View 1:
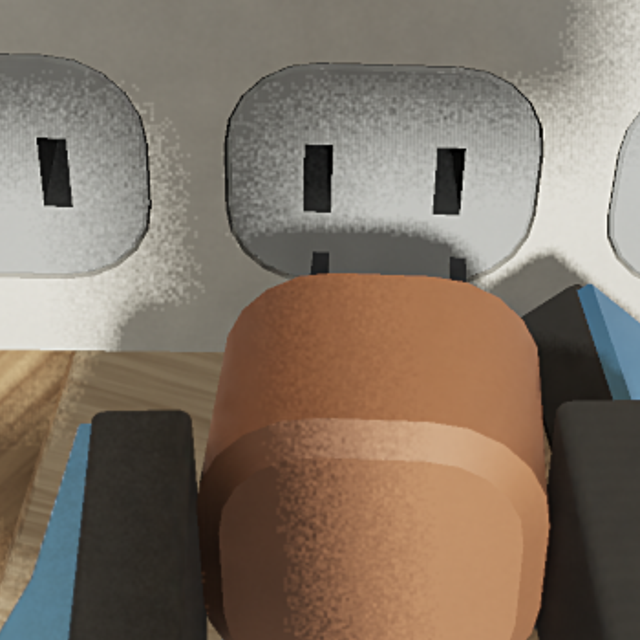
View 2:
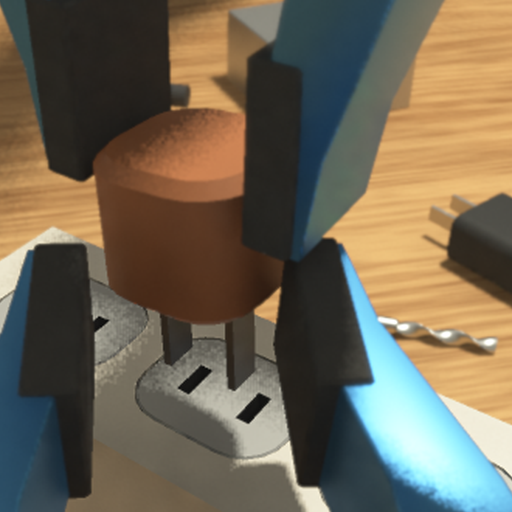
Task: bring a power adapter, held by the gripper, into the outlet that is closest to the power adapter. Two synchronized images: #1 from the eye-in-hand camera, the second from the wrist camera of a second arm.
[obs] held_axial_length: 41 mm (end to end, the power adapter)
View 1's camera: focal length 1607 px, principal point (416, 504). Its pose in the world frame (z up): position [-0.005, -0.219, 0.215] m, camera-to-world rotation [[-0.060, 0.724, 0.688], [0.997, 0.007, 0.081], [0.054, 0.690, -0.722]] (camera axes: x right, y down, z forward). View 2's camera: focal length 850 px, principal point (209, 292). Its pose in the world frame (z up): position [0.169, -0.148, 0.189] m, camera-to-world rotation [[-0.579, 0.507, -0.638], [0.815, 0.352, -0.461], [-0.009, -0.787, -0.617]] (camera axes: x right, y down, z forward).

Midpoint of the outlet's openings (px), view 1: (383, 180)
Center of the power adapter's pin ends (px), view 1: (388, 281)
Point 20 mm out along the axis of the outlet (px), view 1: (392, 304)
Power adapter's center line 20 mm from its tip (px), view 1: (380, 410)
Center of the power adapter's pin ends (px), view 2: (209, 368)
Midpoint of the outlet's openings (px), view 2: (223, 393)
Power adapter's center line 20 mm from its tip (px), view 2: (204, 267)
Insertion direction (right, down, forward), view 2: [0.01, 0.79, 0.62]
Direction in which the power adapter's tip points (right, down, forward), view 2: [0.04, 0.84, 0.55]
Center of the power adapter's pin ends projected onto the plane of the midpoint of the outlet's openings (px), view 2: (210, 410)
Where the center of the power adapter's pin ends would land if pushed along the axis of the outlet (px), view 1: (384, 221)

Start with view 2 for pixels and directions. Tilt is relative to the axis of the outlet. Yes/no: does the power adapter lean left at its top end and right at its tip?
yes

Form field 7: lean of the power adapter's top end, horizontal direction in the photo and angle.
Left, 2.0°

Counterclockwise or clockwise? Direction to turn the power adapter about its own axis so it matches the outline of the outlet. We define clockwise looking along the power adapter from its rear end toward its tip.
Clockwise

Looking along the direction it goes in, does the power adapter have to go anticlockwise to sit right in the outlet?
No

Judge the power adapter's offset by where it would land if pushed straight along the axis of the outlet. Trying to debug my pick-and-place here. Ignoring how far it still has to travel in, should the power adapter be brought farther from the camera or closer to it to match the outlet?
Farther

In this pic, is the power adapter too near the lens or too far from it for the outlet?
Too near

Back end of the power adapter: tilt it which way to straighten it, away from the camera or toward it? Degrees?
Toward the camera, 4.9°

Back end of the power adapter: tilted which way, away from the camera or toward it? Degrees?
Away from the camera, 4.9°

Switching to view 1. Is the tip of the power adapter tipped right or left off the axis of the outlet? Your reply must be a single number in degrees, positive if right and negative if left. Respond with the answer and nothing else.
4.1
